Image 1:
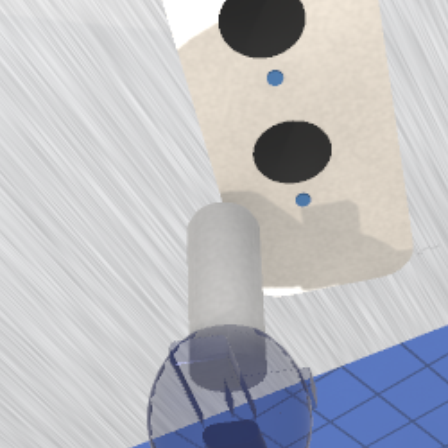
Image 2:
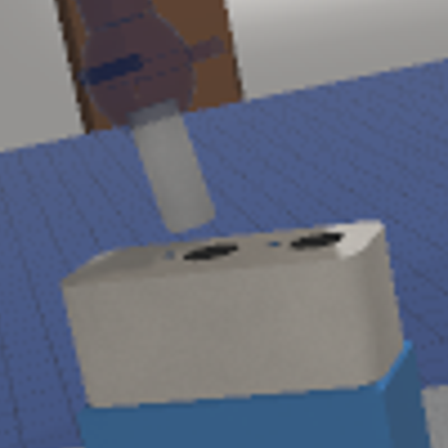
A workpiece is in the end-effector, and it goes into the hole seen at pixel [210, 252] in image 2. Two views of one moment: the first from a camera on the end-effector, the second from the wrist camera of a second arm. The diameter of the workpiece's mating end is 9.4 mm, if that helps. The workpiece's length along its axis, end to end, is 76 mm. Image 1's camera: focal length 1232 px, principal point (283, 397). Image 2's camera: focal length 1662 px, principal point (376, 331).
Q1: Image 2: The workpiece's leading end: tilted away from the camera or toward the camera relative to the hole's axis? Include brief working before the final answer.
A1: If it were straight, the workpiece would be seen about 78° from end-on
It's seen about 85° from end-on
Its rear end leans 85 - 78 = 7° away from the camera, so its leading end points toward the camera
Answer: Toward
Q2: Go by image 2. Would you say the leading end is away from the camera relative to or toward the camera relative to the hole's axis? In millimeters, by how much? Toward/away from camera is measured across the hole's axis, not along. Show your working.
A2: Image 2: leading end at (192, 226), hole at (210, 252)
Image 1: leading end at (223, 221), hole at (292, 152)
Let g be the gap along the axis, d the offset away from image 2's camera, and s the offset to the right in image 2
s ≈ -2.2 mm
In image 2 it looks 5.3 mm out along the axis: 0.97 g + 0.23 d = 5.3
In image 1 it looks -10.2 mm across the axis (right is positive): -0.9 d - 0.43 s = -10.2
Solving: g = 2.5 mm, d = 12.4 mm
Answer: Away, 12.4 mm
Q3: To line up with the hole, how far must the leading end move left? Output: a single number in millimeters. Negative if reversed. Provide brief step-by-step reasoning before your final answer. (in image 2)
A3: Leading end at (192, 226), hole at (210, 252)
Gap along the axis ≈ 2.6 mm
Pushed straight in, it lands at (195, 239)
Its miss has a component of 12.5 px left
Scale that way ≈ 5.62 px/mm
Offset = 12.5 / 5.62 = 2.2 mm
Answer: -2.2
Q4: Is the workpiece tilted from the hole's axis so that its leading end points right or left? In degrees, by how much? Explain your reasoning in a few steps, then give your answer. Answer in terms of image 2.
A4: Leading end at (192, 226)
30 mm back along its center line: (137, 67)
If it were straight, that would be at (158, 62)
The difference has a component of 22.6 px left
At about 5.66 px/mm, that's 22.6 / 5.66 = 4.0 mm
Its rear end leans asin(4.0 / 30) = 8° that way, so its leading end points right
Answer: Right, 8°
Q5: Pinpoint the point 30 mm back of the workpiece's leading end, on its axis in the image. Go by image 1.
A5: (230, 425)
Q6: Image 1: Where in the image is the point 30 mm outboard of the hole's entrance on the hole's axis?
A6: (317, 325)
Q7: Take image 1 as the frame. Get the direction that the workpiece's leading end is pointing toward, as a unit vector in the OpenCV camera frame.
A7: [-0.05, -0.87, 0.49]
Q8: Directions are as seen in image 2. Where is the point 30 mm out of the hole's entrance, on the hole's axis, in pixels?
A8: (176, 83)
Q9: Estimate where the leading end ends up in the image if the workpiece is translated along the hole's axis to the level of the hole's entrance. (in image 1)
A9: (222, 208)
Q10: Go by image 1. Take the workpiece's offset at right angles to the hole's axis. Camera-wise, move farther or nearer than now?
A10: Nearer
